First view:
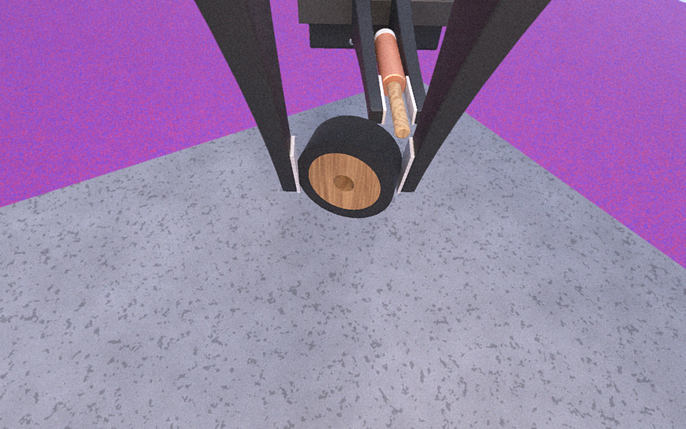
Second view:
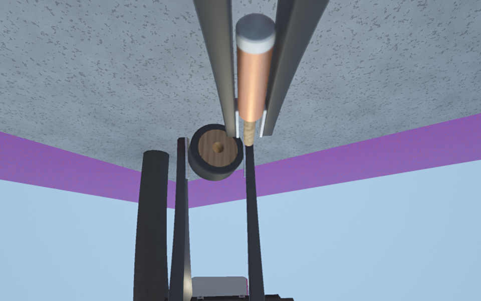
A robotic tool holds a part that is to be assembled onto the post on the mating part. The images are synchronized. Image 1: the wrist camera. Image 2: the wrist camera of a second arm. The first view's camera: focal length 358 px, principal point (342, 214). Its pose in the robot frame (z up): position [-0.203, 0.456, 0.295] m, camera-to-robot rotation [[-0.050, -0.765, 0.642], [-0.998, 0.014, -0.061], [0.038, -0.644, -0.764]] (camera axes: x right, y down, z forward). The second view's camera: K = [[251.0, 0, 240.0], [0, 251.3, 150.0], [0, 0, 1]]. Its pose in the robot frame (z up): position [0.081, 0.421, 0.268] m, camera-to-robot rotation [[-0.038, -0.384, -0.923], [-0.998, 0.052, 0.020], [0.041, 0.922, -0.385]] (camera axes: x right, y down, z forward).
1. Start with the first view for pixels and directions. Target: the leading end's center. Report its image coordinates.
(355, 155)

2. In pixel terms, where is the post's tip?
(402, 133)

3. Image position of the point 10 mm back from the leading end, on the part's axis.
(349, 170)

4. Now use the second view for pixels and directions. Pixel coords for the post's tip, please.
(248, 141)

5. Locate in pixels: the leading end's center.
(218, 147)

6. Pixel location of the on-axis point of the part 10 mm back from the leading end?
(215, 152)

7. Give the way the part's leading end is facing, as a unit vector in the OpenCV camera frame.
[0.30, -0.39, -0.87]

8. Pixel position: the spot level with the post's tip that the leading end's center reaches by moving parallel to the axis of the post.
(216, 139)

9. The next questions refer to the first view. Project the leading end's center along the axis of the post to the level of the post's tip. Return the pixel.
(354, 136)

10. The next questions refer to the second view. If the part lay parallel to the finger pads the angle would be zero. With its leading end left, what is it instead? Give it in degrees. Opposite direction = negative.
-18

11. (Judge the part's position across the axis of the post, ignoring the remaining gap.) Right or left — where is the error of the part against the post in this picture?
Left

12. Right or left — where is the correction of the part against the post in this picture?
Right

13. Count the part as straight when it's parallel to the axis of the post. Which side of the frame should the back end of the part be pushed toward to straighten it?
Right

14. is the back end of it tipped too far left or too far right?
left

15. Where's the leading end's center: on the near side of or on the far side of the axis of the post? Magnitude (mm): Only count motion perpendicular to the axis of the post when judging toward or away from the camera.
Far side, 3 mm

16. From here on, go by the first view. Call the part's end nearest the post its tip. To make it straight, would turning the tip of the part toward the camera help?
Yes

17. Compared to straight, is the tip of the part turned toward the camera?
No
